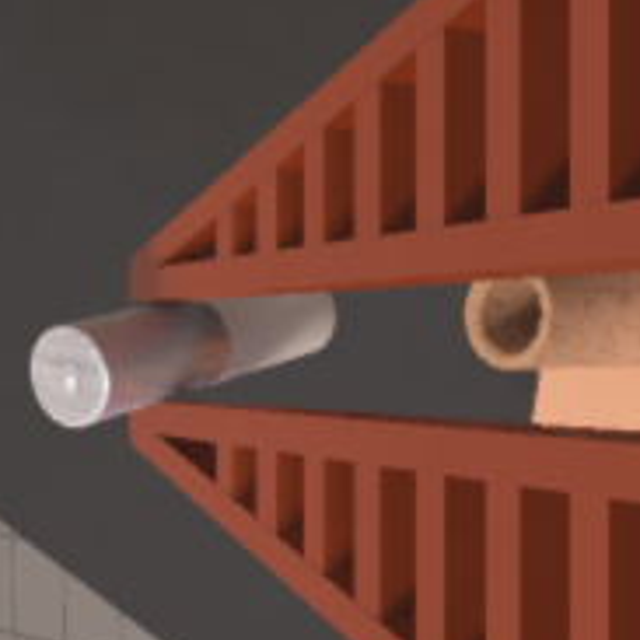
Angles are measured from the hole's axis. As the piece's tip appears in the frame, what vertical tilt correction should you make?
Tip tilted down

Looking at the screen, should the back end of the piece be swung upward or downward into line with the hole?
upward

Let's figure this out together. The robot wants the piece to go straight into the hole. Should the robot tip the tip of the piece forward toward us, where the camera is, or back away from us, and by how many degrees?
Forward toward us, 16 degrees.
